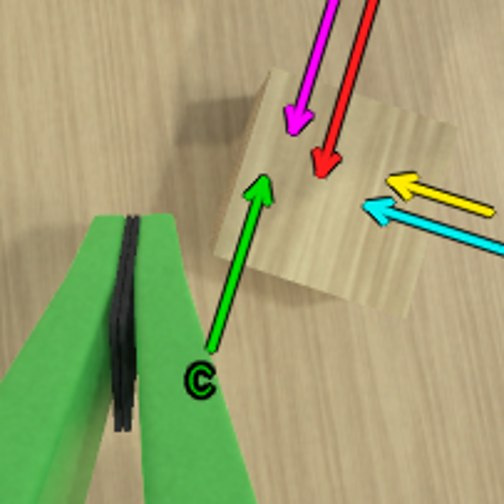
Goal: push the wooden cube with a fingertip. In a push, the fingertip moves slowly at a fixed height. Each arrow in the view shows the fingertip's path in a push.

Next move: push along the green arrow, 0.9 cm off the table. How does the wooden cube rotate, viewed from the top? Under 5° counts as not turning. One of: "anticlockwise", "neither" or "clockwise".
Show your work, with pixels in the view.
The push goes from (211, 349) to (264, 180).
In the view, it goes mostly up.
The center of mass is at (320, 191). Projected to the push's height, it's at (313, 192).
The push's line passes left of the center of mass.
Pushing up, left of the center of mass, turns it clockwise.
Answer: clockwise
